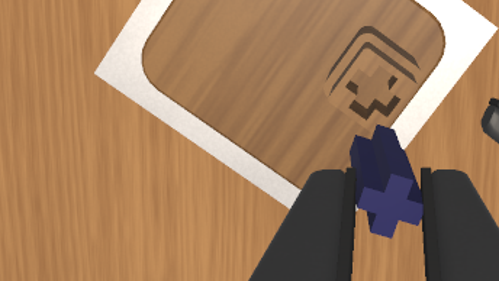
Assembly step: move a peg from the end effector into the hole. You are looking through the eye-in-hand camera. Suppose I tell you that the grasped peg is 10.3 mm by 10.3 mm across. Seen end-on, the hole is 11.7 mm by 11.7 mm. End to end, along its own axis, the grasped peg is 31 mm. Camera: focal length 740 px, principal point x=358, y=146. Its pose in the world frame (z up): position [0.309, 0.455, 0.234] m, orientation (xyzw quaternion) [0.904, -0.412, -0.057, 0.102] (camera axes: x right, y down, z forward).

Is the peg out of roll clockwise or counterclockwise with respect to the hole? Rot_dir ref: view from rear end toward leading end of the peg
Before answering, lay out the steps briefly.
Across its leading end, its midline runs from x=352, y=143 to x=401, y=158
Matched to the hole, that would run from x=356, y=136 to x=397, y=165
So it's rolled about 18° counterclockwise
Answer: counterclockwise
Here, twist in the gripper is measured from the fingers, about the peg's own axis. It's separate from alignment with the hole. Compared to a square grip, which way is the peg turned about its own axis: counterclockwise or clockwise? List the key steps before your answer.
Across its leading end, its midline runs from x=352, y=143 to x=401, y=158
Square in the fingers, that would run from x=351, y=151 to x=403, y=150
So it's rolled about 19° clockwise
Answer: clockwise
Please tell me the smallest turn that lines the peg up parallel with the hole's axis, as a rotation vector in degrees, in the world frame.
[-5, 0, 0]
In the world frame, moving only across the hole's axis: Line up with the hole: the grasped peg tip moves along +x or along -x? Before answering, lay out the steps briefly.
Move right ≈ -0.8 mm, along [0.65, -0.76, 0.00]
Move down in the image ≈ -7.9 mm, along [-0.76, -0.65, 0.00]
x: -0.8 × 0.65 + -7.9 × -0.76 = 5.5 mm
Answer: +x
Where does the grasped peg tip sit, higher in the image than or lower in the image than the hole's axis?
lower
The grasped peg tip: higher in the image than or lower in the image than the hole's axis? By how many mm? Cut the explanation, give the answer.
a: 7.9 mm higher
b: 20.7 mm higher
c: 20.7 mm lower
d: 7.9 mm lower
d
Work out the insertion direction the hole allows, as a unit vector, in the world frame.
[0.00, 0.00, -1.00]
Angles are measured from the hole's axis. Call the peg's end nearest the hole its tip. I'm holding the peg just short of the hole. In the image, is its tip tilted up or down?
Up
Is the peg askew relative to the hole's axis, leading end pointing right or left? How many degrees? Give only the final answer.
4 deg left
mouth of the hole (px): x=373, y=93
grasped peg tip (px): x=377, y=150
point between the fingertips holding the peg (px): x=388, y=181
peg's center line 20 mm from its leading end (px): x=385, y=184
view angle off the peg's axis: 17 deg
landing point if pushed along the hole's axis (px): x=376, y=128
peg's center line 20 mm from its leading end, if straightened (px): x=377, y=178
